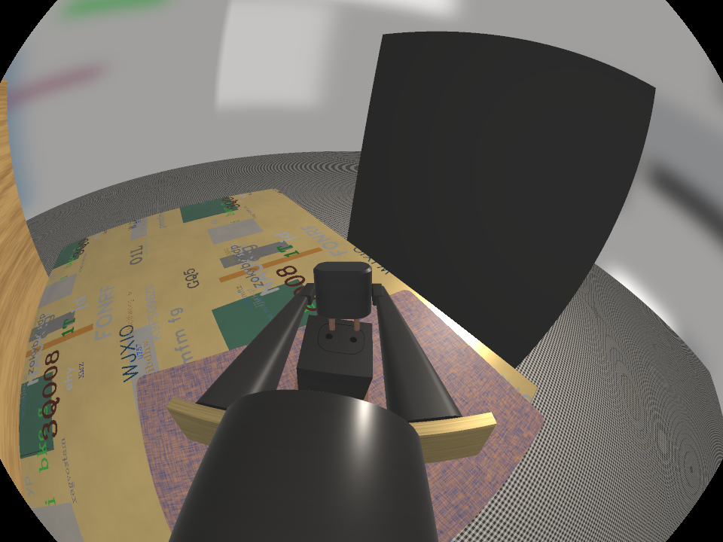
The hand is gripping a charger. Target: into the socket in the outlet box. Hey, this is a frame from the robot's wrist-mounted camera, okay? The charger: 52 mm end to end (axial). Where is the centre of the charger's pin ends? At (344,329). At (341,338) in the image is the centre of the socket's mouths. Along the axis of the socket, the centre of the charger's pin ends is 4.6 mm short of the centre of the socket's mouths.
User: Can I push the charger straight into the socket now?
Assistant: Not yet. Tilt the charger's top 10° right and 15° to the near side, pivoting on its tip. Shift the charger 1.5 mm left and 5.2 mm to the near side. Then slide it straight in.
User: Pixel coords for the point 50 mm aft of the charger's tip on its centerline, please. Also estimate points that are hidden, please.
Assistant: (342,268)
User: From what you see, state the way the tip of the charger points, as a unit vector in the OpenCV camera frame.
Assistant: [0.00, 0.94, 0.34]
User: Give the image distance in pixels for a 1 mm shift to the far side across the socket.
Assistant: 1.0
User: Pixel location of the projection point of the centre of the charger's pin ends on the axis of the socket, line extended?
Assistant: (341,334)
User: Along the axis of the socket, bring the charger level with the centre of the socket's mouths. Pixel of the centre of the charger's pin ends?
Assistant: (343,333)
